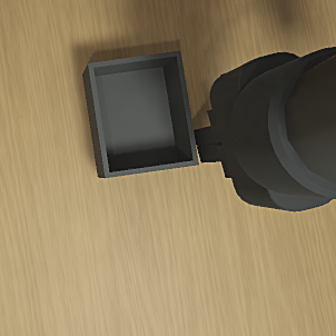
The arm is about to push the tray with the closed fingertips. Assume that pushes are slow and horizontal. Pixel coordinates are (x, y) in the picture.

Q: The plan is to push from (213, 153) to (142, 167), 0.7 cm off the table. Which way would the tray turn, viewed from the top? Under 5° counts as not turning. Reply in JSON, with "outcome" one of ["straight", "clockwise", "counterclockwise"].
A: {"outcome": "clockwise"}
